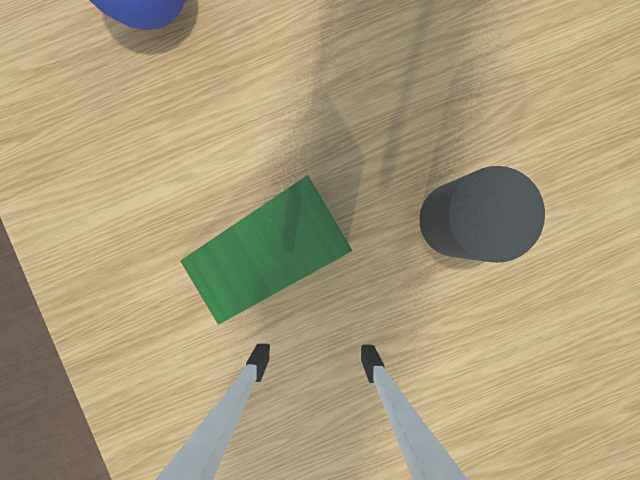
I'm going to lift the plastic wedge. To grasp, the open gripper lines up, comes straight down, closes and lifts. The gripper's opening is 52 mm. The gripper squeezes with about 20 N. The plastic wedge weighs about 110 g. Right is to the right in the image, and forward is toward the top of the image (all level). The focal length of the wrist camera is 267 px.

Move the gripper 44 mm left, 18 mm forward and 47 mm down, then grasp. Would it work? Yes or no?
No

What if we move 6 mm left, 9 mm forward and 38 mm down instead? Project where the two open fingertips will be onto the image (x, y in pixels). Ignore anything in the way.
(270, 316) and (343, 317)

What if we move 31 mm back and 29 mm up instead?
(258, 444) and (371, 445)

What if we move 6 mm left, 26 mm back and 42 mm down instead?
(272, 363) and (343, 364)

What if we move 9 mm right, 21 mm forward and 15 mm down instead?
(288, 308) and (371, 309)

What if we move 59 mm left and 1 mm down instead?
(166, 351) and (257, 352)

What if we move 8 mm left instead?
(255, 352) and (346, 353)
